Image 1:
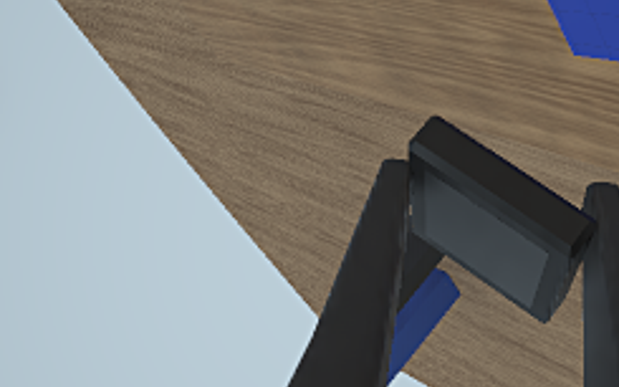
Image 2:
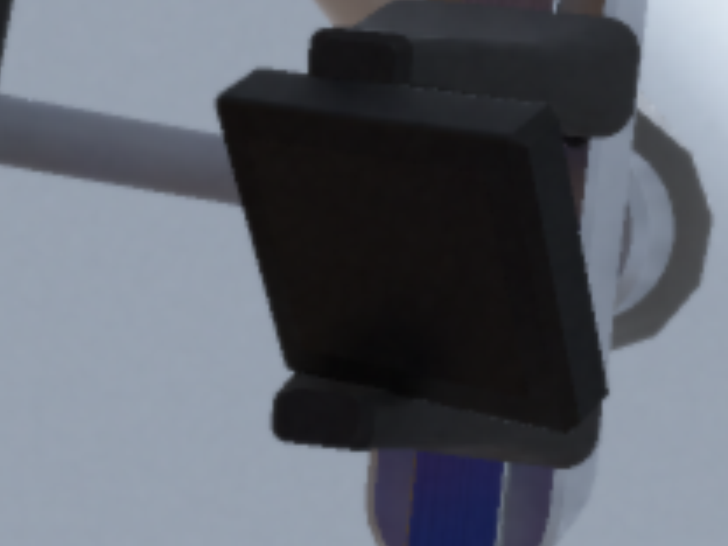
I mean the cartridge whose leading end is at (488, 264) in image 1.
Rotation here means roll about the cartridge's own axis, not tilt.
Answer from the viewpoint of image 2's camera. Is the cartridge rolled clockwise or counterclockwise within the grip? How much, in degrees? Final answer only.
31° counterclockwise
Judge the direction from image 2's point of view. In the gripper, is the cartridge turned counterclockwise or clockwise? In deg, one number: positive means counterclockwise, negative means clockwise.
+31
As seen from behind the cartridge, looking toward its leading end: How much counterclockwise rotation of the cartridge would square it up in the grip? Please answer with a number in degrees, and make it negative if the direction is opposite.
+31
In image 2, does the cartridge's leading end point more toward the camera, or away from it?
toward
